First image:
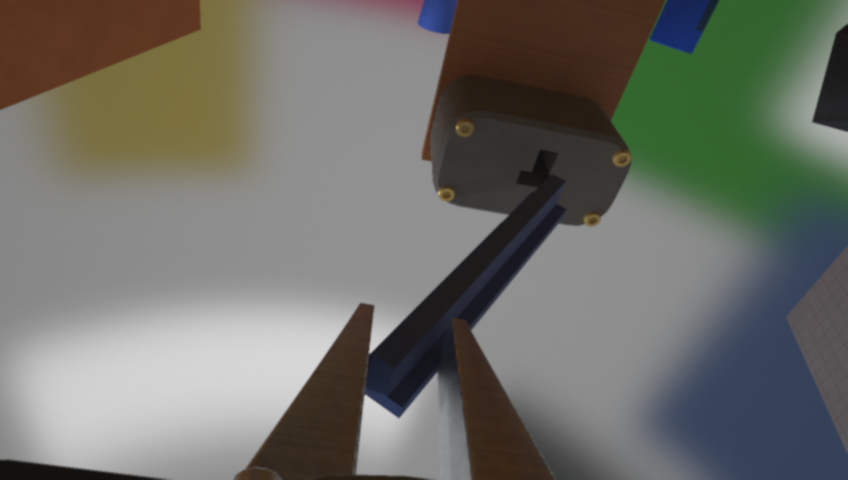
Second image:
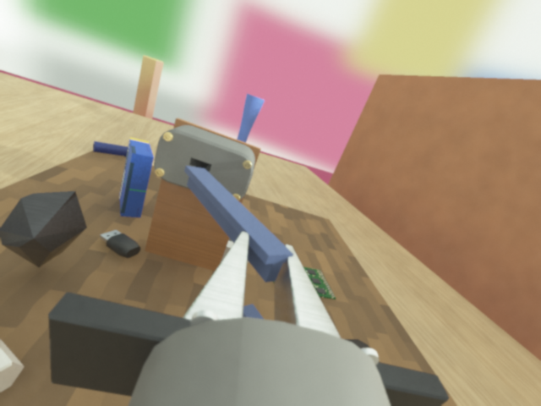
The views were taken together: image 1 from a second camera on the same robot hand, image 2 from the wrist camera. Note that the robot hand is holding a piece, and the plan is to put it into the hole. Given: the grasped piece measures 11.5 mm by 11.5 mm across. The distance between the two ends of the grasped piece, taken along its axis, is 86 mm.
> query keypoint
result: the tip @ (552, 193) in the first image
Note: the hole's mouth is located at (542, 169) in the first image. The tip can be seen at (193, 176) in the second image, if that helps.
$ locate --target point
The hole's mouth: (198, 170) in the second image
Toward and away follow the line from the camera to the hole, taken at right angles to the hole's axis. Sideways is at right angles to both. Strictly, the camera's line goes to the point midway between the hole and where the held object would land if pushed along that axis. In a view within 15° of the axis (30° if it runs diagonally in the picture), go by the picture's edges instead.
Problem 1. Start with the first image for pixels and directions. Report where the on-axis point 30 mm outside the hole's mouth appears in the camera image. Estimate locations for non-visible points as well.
(563, 226)
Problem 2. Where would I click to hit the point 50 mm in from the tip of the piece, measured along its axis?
(472, 279)
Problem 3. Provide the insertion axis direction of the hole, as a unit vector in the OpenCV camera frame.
[-0.01, -0.61, 0.80]
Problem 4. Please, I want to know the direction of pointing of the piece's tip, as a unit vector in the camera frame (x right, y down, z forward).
[0.53, -0.45, 0.72]
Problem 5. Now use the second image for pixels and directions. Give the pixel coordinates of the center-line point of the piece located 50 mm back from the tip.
(231, 218)
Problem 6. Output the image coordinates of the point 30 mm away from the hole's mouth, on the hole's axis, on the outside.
(185, 185)
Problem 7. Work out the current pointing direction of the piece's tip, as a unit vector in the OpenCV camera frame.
[-0.54, -0.45, 0.71]
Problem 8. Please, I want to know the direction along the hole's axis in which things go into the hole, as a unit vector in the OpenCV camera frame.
[-0.03, -0.36, 0.93]
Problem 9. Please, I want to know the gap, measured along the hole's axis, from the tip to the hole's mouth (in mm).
13.8 mm
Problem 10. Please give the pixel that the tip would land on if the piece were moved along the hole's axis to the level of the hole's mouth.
(198, 170)
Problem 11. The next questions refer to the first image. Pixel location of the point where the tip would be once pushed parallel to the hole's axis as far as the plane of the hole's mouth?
(543, 169)
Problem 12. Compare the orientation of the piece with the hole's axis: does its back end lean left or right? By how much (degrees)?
left, 27°
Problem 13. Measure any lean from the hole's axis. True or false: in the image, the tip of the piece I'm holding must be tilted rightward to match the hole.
False
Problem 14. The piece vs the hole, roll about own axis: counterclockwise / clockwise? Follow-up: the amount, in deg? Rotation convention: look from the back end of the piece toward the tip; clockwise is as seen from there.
0°
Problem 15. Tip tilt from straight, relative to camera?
20° away from the camera.
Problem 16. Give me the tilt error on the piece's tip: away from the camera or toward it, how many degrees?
Away from the camera, 20°
